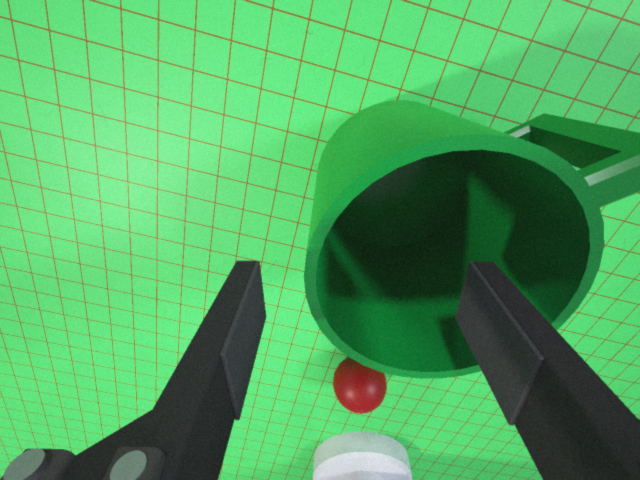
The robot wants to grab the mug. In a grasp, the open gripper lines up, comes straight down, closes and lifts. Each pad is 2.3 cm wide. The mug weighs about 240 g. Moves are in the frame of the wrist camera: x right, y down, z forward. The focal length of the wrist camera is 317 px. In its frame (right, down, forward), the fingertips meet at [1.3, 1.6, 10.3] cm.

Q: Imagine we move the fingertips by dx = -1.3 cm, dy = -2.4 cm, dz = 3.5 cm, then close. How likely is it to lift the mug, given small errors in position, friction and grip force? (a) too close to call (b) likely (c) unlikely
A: b

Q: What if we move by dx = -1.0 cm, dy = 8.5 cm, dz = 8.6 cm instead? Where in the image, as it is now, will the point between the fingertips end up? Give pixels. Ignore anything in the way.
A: [325, 411]

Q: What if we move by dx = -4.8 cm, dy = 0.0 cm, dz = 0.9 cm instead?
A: [221, 286]

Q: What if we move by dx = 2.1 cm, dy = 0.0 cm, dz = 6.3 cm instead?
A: [386, 271]

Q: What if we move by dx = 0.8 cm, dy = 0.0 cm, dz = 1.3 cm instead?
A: [378, 284]

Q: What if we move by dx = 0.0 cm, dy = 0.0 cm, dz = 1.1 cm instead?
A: [357, 285]

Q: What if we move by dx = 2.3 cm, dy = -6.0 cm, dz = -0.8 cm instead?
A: [441, 93]

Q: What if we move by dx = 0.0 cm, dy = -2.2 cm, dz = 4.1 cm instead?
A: [349, 227]
